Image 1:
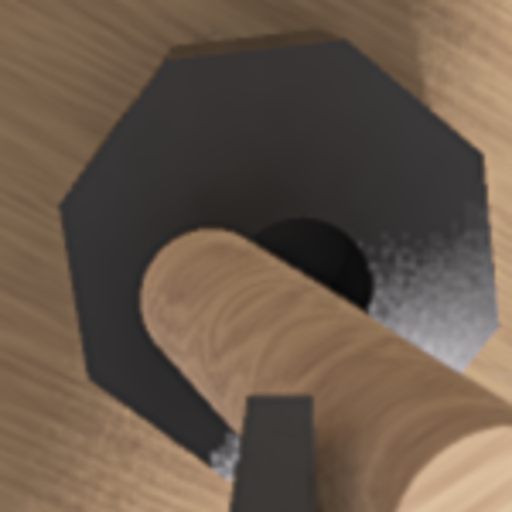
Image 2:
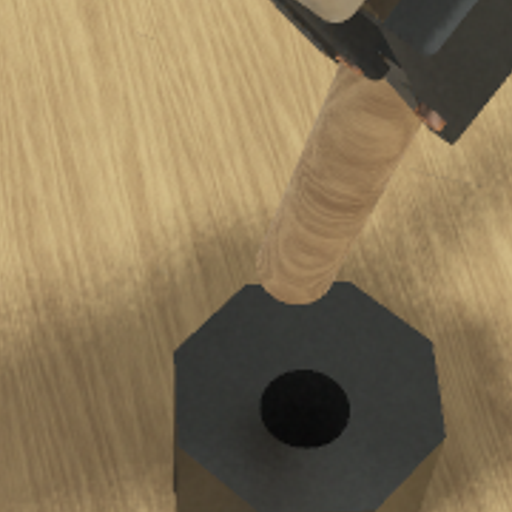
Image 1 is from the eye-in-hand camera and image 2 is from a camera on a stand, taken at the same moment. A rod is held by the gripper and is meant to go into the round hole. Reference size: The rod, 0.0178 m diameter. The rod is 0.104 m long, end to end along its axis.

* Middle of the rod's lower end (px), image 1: [210, 299]
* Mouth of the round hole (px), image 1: [302, 289]
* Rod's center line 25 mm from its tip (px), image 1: [254, 336]
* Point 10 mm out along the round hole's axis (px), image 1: [305, 301]
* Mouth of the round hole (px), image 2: [304, 408]
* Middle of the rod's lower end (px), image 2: [295, 268]
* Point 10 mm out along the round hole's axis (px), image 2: [308, 388]
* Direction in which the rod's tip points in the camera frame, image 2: [-0.10, 0.31, 0.95]
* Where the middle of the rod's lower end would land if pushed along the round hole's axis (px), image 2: [282, 357]
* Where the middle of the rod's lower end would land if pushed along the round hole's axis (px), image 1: [209, 252]
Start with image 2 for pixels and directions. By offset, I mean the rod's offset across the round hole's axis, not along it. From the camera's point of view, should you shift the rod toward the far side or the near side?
The near side
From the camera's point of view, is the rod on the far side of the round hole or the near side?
The far side
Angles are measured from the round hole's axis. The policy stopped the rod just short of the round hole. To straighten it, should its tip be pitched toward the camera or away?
Its tip should be pitched toward the camera.
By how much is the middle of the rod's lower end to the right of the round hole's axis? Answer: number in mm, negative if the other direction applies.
-7.2
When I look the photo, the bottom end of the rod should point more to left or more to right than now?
right
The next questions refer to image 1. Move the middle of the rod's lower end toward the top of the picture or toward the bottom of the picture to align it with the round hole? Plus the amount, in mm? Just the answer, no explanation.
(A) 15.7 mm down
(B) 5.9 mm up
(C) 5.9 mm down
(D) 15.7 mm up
C
